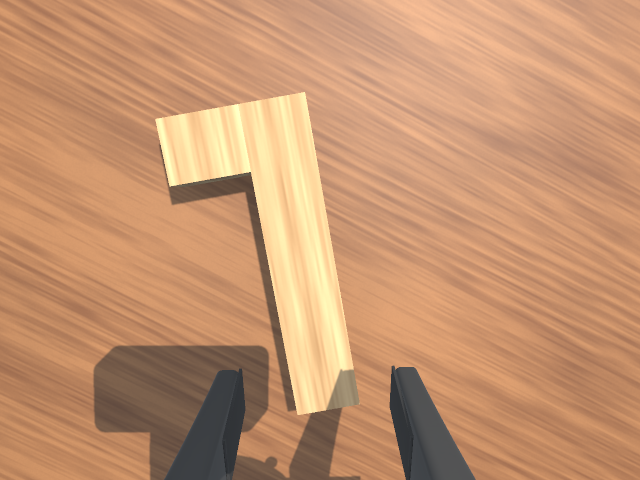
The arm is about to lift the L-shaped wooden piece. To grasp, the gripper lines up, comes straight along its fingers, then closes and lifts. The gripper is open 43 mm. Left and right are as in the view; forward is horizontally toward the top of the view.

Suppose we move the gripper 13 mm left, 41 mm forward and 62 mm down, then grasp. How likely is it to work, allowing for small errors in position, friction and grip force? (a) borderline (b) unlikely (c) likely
c

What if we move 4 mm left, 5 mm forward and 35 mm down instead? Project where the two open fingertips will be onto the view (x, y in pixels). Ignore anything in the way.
[248, 335] and [364, 333]

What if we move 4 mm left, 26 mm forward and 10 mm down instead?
[235, 293] and [374, 291]

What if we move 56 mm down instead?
[264, 331] and [368, 329]

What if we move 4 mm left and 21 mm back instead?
[230, 456] and [374, 453]

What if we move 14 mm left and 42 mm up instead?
[141, 477] and [353, 473]

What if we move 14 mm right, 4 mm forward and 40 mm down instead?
[296, 334] and [409, 332]
